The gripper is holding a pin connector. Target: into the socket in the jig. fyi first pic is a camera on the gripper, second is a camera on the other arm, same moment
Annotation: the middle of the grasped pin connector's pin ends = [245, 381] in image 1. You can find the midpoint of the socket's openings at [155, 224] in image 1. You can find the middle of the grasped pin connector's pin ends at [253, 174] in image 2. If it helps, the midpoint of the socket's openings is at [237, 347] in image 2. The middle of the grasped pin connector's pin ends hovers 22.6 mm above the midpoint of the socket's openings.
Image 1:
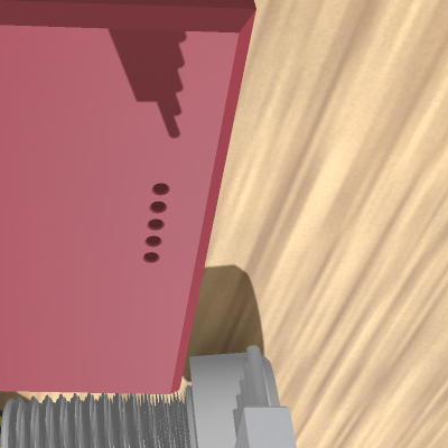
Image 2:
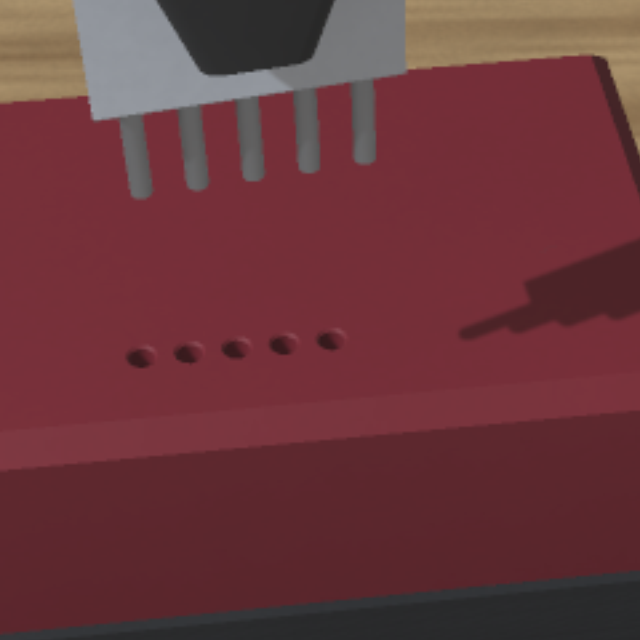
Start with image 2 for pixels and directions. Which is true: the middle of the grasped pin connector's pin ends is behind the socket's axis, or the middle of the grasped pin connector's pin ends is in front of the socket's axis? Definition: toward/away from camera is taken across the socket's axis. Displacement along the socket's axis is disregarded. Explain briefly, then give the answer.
Image 2: leading end at [253, 174], socket at [237, 347]
Image 1: leading end at [245, 381], socket at [155, 224]
Let g be the gap along the axis, d the offset away from image 2's camera, and s the offset to the right in image 2
s ≈ 1.6 mm
In image 2 it looks 10.5 mm out along the axis: 0.72 g + 0.69 d = 10.5
In image 1 it looks 8.6 mm across the axis (right is positive): -0.98 d + 0.22 s = 8.6
Solving: g = 22.6 mm, d = -8.4 mm
Answer: In front
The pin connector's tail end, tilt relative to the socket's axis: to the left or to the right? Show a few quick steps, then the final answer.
Leading end at [253, 174]
10 mm back along its center line: [241, 36]
If it were straight, that would be at [249, 36]
The difference has a component of 8.2 px to the left
At about 17.28 px/mm, that's 8.2 / 17.28 = 0.5 mm
Its tail end leans asin(0.5 / 10) = 3° that way, so its leading end points to the right
Answer: Left
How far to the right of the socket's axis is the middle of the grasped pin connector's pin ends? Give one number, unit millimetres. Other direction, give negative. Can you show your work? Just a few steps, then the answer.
Leading end at [253, 174], socket at [237, 347]
Gap along the axis ≈ 22.6 mm
Pushed straight in, it lands at [262, 430]
Its miss has a component of 21.8 px to the right
Scale that way ≈ 13.9 px/mm
Offset = 21.8 / 13.9 = 1.6 mm
Answer: 1.6
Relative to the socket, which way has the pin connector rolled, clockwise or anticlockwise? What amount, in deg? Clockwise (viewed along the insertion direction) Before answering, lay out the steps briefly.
Across its leading end, its midline runs from [131, 193] to [375, 155]
Matched to the socket, that would run from [130, 189] to [376, 159]
So it's rolled about 3° anticlockwise
Answer: Anticlockwise, 3 deg
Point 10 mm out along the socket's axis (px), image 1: [161, 288]
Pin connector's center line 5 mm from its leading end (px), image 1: [251, 426]
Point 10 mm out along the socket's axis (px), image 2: [232, 241]
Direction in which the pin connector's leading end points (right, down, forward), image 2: [0.06, 0.60, 0.80]
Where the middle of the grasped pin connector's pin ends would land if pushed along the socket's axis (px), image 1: [220, 221]
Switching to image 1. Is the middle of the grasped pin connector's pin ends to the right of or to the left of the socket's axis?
Right
